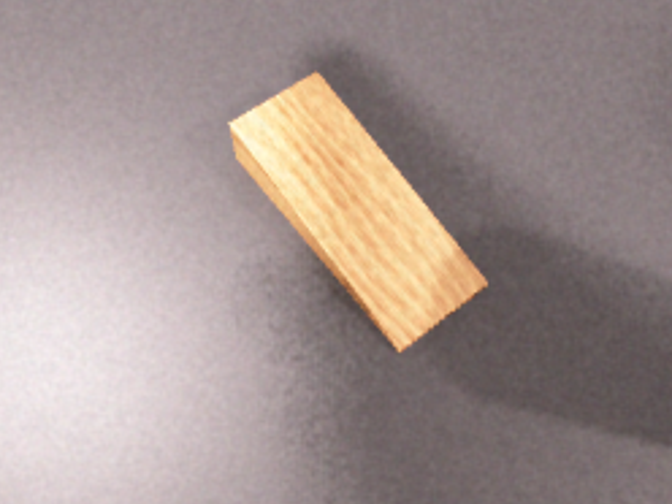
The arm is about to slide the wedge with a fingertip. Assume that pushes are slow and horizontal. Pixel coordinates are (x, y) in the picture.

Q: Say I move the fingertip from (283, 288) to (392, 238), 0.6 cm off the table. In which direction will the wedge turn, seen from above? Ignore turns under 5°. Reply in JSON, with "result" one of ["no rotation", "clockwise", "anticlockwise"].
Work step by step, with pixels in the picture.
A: In the picture, it goes mostly right.
The center of mass is at (333, 184).
The push's line passes below the center of mass.
Pushing right, below the center of mass, turns it counterclockwise.
Answer: {"result": "anticlockwise"}
